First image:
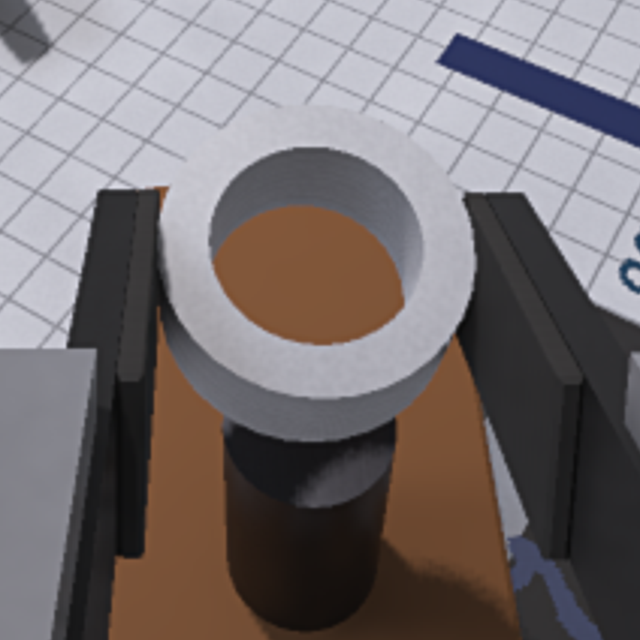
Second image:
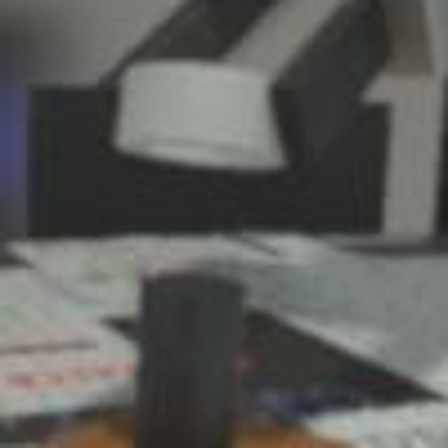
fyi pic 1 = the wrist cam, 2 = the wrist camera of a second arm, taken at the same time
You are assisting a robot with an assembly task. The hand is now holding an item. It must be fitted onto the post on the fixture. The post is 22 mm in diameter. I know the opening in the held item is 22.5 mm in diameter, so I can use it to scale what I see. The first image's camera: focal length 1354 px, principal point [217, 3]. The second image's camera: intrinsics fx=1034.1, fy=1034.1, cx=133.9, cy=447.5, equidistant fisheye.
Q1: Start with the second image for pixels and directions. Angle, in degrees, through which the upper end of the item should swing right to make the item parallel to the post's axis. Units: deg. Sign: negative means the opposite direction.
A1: -4
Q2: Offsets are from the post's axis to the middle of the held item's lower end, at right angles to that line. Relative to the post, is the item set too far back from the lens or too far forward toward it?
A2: Too far forward toward the lens, 1.8 mm.
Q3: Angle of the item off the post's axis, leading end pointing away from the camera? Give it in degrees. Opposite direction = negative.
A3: -11
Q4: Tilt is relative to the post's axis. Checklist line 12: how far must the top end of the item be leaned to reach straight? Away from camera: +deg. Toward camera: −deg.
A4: -11°
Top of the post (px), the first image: [309, 423]
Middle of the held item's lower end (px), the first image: [304, 295]
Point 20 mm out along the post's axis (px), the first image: [314, 337]
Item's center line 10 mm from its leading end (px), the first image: [312, 259]
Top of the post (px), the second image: [192, 283]
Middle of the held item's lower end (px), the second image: [200, 154]
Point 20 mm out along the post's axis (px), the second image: [196, 186]
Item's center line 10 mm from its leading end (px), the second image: [205, 105]
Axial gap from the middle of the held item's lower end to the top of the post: 26.7 mm
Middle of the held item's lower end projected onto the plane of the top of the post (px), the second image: [193, 285]
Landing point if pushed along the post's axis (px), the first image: [299, 414]
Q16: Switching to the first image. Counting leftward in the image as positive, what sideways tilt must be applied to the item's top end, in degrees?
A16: 4°
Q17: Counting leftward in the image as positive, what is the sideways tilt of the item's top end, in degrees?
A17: -4°
